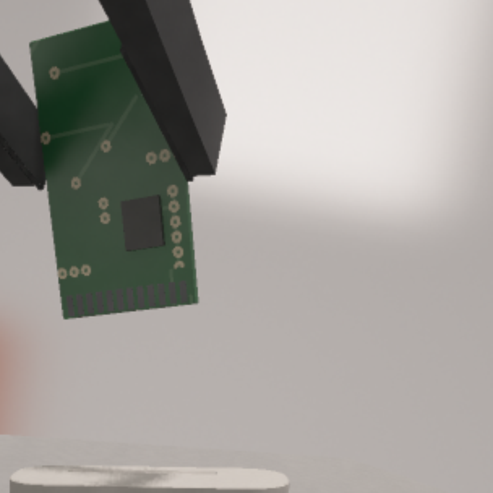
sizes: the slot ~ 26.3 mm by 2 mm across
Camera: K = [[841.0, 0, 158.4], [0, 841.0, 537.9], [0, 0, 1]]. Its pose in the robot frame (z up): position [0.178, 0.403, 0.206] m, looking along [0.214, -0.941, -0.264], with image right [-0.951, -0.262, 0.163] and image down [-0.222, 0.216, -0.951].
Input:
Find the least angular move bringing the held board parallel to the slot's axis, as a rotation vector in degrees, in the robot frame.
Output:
[1, -6, 0]
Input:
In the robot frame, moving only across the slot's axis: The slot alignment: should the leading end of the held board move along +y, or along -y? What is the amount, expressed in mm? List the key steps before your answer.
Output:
Move right ≈ 2.5 mm, along [-0.95, -0.29, 0.15]
Move farther from the camera ≈ -1.2 mm, along [0.29, -0.96, -0.02]
y: 2.5 × -0.29 + -1.2 × -0.96 = 0.4 mm
Final answer: 0.4 mm +y
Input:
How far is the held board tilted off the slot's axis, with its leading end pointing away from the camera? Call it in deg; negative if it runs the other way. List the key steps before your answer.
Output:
If it were straight, the held board would be seen about 90° from end-on
It's seen about 92° from end-on
Its tail end leans 92 - 90 = 2° farther from the camera, so its leading end points closer to the camera
Final answer: -2
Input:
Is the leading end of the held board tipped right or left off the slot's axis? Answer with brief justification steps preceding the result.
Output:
Leading end at [129, 311]
30 mm back along its center line: [109, 128]
If it were straight, that would be at [128, 126]
The difference has a component of 19.4 px left
At about 5.95 px/mm, that's 19.4 / 5.95 = 3.3 mm
Its tail end leans asin(3.3 / 30) = 6° that way, so its leading end points right
Final answer: right
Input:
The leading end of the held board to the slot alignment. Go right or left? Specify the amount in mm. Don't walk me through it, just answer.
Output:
2.5 mm right
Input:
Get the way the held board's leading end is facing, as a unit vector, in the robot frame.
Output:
[-0.26, -0.04, -0.96]
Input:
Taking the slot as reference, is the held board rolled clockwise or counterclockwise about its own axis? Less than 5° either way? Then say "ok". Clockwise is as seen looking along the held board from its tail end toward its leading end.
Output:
clockwise
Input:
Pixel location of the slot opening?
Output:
[142, 471]
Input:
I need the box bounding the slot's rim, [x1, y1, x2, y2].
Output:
[70, 469, 213, 473]
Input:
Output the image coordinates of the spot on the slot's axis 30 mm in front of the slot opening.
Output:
[143, 302]
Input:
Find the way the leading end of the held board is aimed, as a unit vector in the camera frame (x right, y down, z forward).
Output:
[0.10, 0.97, 0.23]
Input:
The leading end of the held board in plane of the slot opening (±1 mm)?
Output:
no
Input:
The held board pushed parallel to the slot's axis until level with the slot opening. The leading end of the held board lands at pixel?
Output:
[129, 470]
